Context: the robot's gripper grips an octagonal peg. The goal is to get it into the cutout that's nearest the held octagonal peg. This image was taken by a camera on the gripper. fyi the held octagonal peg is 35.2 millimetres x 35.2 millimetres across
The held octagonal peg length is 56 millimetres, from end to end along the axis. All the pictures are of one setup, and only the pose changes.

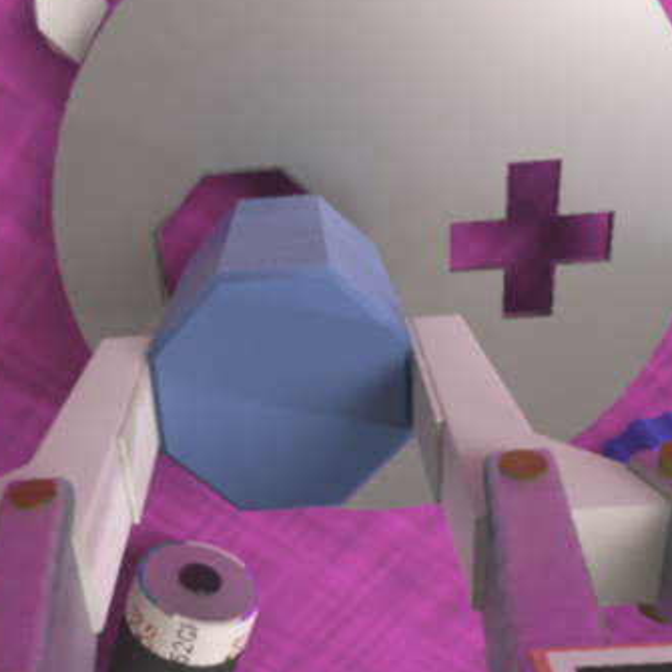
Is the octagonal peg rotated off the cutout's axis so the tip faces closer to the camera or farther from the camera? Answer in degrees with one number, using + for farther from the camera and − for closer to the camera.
3.0
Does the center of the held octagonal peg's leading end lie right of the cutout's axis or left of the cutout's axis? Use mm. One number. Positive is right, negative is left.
7.4
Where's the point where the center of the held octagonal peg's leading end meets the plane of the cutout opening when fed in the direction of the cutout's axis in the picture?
(284, 267)
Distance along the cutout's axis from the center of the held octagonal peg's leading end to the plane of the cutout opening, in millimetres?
12.8 mm

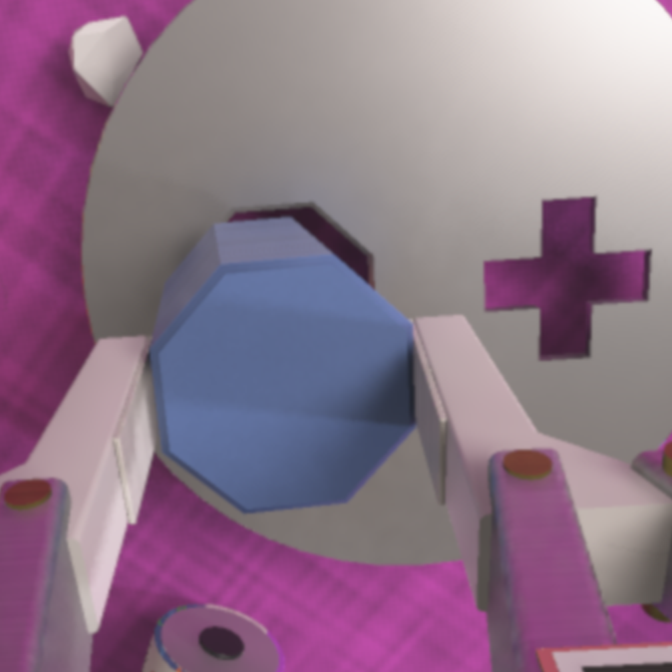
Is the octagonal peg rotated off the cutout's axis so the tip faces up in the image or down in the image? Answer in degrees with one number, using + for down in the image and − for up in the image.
2.3
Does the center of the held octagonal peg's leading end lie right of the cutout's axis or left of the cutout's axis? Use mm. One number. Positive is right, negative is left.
-3.9
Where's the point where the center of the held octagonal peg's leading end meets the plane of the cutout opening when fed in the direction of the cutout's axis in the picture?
(260, 301)
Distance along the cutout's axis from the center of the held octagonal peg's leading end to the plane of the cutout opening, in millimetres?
Unclear from nearly end-on: roughly 0 to 11 mm. A look from the side would settle it.
